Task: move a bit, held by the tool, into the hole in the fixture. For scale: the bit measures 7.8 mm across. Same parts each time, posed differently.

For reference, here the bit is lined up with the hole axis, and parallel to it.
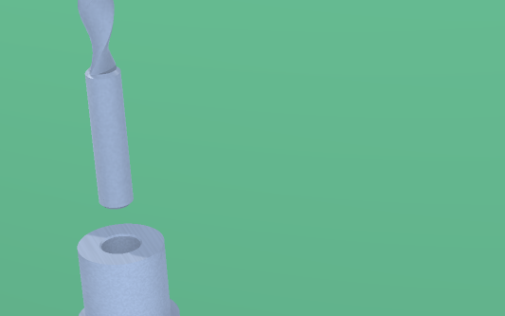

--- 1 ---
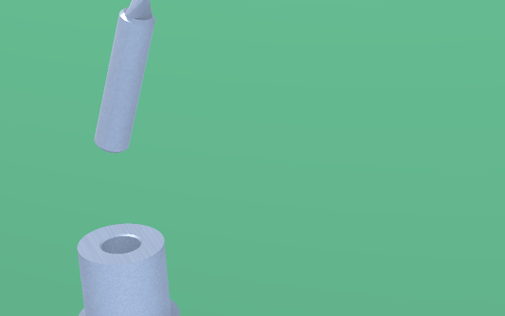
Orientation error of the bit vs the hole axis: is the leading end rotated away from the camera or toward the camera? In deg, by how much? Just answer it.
Away, 6 degrees
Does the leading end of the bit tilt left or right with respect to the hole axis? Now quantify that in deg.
Left, 15 degrees
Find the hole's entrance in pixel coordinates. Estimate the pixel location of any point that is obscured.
[120, 243]
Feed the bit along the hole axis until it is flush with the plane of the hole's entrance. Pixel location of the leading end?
[121, 247]

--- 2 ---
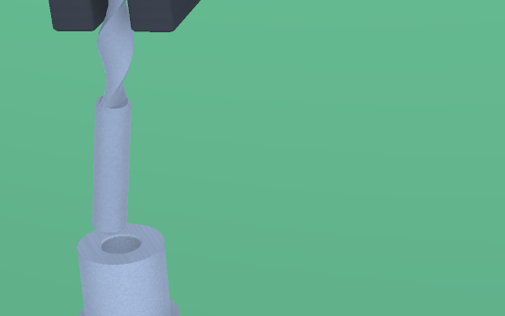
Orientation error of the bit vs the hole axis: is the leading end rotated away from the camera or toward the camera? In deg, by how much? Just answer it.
Away, 9 degrees
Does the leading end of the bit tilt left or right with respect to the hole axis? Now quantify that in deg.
Left, 7 degrees
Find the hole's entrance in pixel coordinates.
[120, 243]
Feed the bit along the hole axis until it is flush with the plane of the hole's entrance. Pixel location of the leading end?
[112, 255]

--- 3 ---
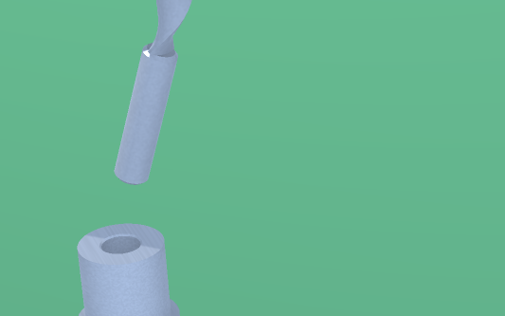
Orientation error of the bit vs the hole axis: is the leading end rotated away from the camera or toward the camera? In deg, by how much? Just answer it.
Away, 7 degrees
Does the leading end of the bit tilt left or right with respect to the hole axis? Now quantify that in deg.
Left, 16 degrees
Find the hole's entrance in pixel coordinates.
[120, 243]
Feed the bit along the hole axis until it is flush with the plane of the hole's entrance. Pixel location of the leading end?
[137, 245]

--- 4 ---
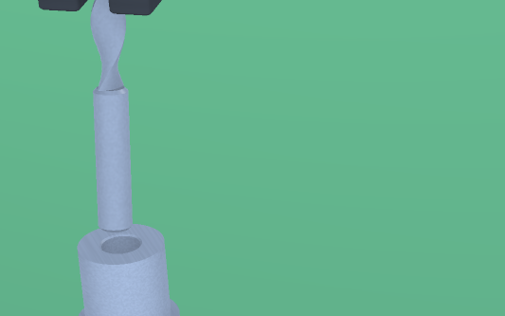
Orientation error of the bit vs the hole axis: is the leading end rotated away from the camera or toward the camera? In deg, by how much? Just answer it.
Toward, 8 degrees
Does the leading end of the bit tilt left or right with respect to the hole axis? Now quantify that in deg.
Left, 4 degrees
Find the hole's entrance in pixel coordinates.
[120, 243]
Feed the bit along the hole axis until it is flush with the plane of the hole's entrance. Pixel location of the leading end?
[117, 247]

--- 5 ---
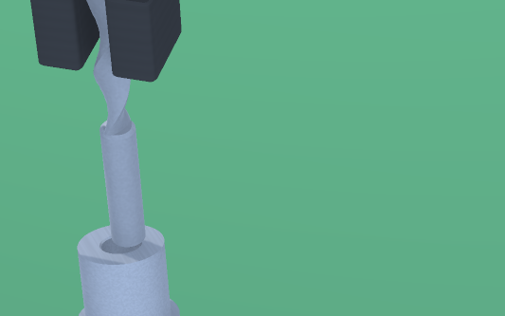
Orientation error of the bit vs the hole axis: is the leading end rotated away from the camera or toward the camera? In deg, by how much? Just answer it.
Away, 15 degrees
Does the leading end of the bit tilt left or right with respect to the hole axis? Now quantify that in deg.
0 degrees
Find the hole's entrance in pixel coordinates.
[120, 243]
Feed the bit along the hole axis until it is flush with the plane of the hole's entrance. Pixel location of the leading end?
[129, 246]

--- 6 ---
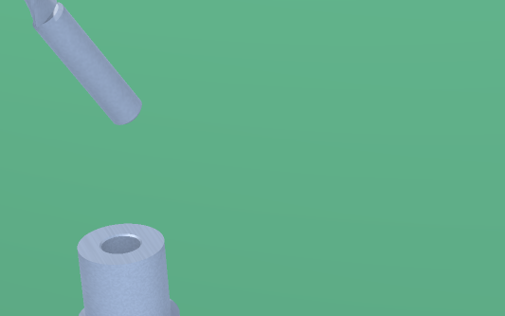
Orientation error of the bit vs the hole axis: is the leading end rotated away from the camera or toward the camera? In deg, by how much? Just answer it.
Away, 15 degrees
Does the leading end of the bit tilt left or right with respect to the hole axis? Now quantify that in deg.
Right, 28 degrees
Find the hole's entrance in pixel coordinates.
[120, 243]
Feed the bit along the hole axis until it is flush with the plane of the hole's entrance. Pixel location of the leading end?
[141, 238]

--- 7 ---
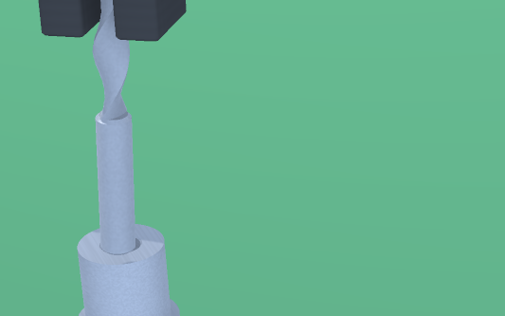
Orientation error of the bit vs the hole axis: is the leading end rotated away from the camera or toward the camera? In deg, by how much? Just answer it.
Away, 1 degree
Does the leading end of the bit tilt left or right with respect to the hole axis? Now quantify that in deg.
Left, 3 degrees
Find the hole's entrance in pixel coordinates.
[120, 243]
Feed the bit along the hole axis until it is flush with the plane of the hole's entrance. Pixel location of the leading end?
[120, 267]
